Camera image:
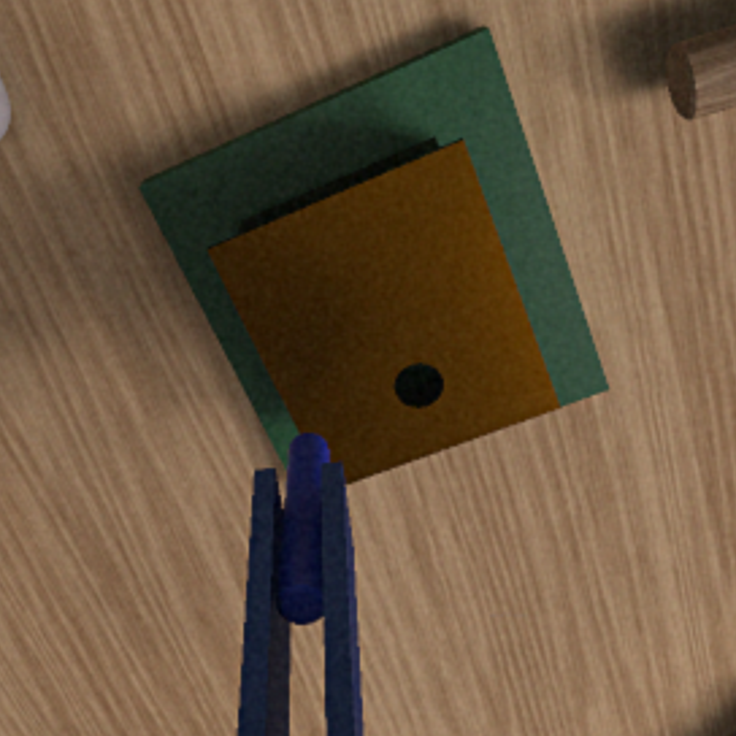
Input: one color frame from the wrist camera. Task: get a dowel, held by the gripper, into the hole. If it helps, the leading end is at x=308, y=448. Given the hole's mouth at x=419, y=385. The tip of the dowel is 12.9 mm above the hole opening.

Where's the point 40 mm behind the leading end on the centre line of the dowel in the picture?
x=302, y=598

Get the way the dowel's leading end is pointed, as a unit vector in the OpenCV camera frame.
[0.02, -0.44, 0.90]

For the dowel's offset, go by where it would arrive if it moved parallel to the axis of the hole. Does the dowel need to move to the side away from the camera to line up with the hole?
No

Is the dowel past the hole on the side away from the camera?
Yes

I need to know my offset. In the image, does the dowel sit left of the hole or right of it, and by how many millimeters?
Left of it, 20 mm
